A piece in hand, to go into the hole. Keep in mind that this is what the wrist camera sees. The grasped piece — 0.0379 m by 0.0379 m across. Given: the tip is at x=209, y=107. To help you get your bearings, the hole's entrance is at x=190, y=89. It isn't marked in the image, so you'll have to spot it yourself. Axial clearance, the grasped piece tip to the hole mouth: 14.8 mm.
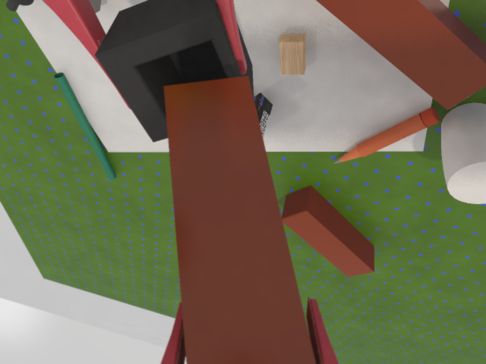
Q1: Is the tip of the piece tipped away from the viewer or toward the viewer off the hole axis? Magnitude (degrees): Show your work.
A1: Tip at x=209, y=107
50 mm back along its center line: x=223, y=196
If it were straight, that would be at x=202, y=179
The difference has a component of 18.2 px away from the viewer
At about 1.66 px/mm, that's 18.2 / 1.66 = 11.0 mm
Its back end leans asin(11.0 / 50) = 13° that way, so its tip points toward the viewer
Answer: toward, 13°
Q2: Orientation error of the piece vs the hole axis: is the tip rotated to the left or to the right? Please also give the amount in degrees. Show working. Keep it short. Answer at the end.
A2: Tip at x=209, y=107
50 mm back along its center line: x=223, y=196
If it were straight, that would be at x=202, y=179
The difference has a component of 24.6 px to the right
At about 2.43 px/mm, that's 24.6 / 2.43 = 10.1 mm
Its back end leans asin(10.1 / 50) = 12° that way, so its tip points to the left
Answer: left, 12°
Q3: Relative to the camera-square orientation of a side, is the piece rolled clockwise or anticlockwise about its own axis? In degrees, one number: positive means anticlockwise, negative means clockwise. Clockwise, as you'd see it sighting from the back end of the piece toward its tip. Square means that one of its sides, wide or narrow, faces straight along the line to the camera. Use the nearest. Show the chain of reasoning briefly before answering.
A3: Across its tip, its midline runs from x=173, y=111 to x=245, y=102
Square to the camera, that would run from x=173, y=112 to x=245, y=101
So it's rolled about 1° clockwise
Answer: -1
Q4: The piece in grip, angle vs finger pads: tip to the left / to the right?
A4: left
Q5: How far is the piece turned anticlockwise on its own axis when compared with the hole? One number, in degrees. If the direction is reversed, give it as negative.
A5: -18
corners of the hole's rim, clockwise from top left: x=135, y=67, x=211, y=41, x=239, y=109, x=172, y=128
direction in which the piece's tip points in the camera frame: [-0.16, -0.86, 0.48]
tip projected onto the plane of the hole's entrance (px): x=211, y=90
